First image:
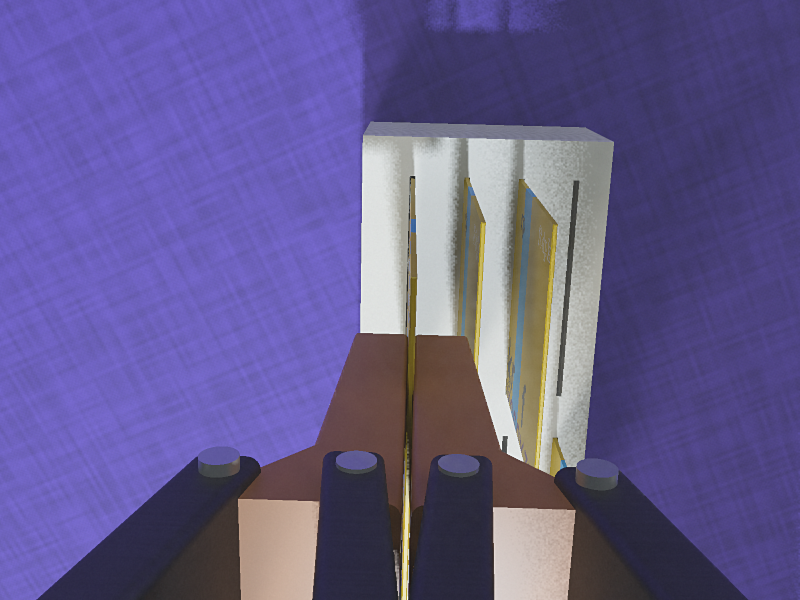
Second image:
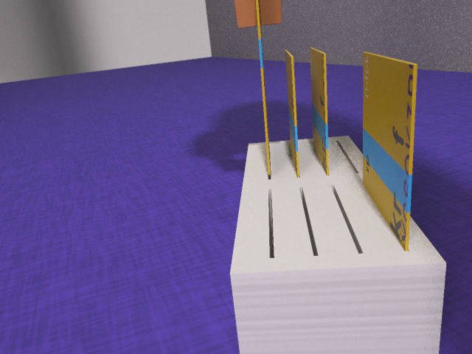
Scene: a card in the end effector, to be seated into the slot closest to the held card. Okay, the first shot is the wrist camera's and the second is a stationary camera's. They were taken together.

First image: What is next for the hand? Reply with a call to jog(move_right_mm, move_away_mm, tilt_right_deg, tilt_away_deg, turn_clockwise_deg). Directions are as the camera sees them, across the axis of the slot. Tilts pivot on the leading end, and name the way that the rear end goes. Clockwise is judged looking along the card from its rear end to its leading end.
jog(-0.1, 0.0, 0, 0, 0)

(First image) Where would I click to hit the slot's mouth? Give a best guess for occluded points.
(409, 287)

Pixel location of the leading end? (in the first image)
(409, 290)

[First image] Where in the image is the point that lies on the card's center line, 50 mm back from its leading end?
(409, 365)

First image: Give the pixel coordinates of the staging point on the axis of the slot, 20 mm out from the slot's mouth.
(408, 312)

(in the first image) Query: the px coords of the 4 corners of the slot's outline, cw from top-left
(409, 180), (415, 180), (409, 388), (403, 388)

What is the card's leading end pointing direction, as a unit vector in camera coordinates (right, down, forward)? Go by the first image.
[0.01, -0.29, 0.96]

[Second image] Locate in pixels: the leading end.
(268, 156)

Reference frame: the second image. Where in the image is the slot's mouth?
(269, 160)

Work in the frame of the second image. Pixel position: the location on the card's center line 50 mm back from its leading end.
(261, 54)

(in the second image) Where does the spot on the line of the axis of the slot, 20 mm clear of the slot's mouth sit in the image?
(266, 122)

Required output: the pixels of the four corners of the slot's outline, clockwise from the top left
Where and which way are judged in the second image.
(267, 146), (269, 146), (271, 178), (268, 178)

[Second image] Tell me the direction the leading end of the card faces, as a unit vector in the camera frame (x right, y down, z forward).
[0.10, 0.93, 0.34]

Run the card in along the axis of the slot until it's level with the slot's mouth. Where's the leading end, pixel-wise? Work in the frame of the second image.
(269, 160)

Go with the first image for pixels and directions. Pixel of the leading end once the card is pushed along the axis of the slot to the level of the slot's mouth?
(409, 287)
